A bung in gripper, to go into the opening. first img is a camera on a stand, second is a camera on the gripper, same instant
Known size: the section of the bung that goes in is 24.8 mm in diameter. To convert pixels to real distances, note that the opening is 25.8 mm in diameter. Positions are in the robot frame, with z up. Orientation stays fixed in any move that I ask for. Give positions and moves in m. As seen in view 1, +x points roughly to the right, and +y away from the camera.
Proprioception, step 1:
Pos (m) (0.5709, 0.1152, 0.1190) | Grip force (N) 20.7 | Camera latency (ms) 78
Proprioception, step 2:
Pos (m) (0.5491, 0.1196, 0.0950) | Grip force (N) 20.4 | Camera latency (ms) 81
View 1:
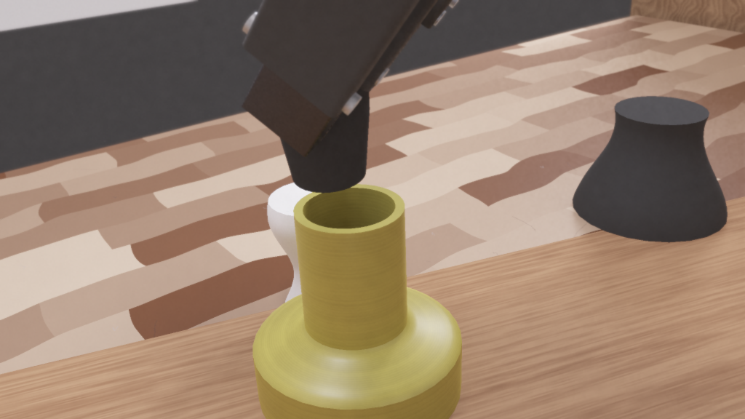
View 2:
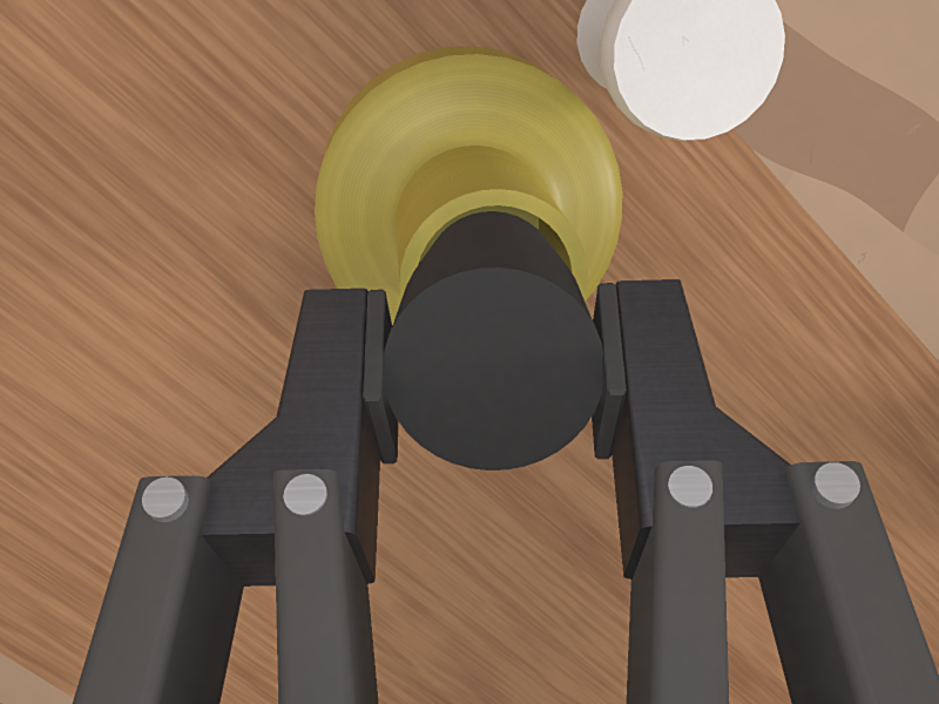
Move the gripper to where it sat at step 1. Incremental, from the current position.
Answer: (0.0218, -0.0044, 0.0240)
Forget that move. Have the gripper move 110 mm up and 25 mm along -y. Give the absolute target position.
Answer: (0.5491, 0.0946, 0.2050)
